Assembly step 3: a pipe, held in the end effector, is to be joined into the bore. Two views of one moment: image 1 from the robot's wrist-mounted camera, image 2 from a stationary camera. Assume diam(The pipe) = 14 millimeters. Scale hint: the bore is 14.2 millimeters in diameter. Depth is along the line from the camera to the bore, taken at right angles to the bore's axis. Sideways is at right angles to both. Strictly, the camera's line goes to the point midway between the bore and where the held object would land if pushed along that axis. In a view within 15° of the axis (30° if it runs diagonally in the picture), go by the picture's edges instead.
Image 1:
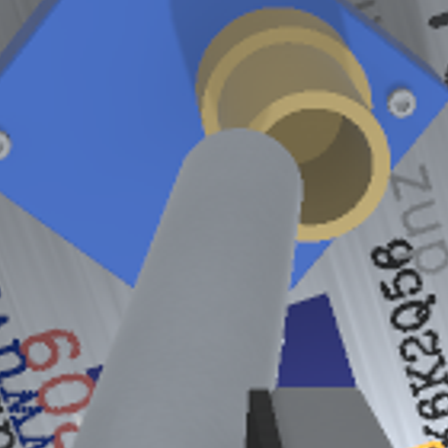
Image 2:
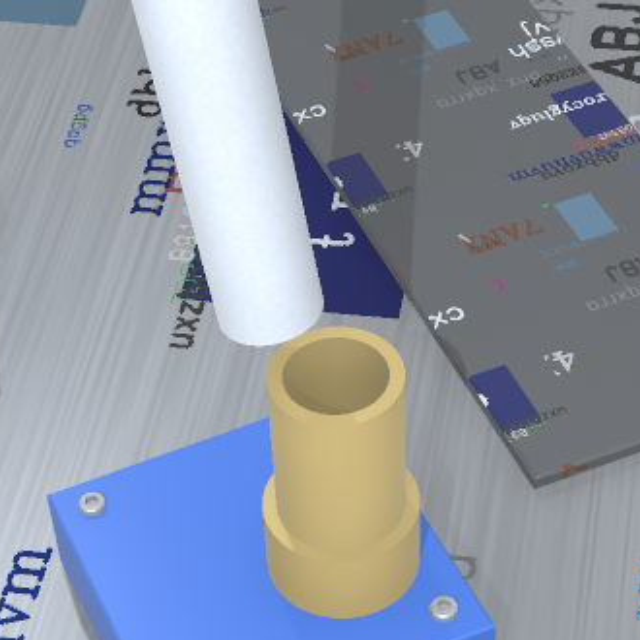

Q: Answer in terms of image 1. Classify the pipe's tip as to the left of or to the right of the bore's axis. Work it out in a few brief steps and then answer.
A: Tip at [239, 189], bore at [312, 167]
Gap along the axis ≈ 7.9 mm
Pushed straight in, it lands at [233, 168]
Its miss has a component of 74.7 px left
Scale that way ≈ 8.63 px/mm
Offset = 74.7 / 8.63 = 8.7 mm
Final answer: Left
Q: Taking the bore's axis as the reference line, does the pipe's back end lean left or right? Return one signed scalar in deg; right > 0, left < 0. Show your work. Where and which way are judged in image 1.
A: Tip at [239, 189]
50 mm back along its center line: [195, 359]
If it were straight, that would be at [292, 368]
The difference has a component of 88.1 px left
At about 11.91 px/mm, that's 88.1 / 11.91 = 7.4 mm
Its back end leans asin(7.4 / 50) = 9° that way, so its tip points right
Final answer: -9
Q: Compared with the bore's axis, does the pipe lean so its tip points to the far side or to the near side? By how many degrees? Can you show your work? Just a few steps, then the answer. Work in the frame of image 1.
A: Tip at [239, 189]
50 mm back along its center line: [195, 359]
If it were straight, that would be at [292, 368]
The difference has a component of 38.1 px to the near side
At about 10.84 px/mm, that's 38.1 / 10.84 = 3.5 mm
Its back end leans asin(3.5 / 50) = 4° that way, so its tip points to the far side
Final answer: Far side, 4 degrees
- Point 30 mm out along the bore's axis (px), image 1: [351, 254]
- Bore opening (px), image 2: [335, 375]
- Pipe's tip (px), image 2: [270, 310]
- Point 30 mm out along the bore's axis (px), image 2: [328, 199]
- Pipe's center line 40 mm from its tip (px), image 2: [205, 42]
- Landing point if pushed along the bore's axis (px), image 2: [274, 353]
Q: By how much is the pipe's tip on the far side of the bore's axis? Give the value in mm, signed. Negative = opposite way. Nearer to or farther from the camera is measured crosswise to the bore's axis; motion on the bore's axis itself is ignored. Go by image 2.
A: 4.7
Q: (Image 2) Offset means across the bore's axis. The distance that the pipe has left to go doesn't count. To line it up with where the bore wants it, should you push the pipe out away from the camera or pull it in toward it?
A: Pull in
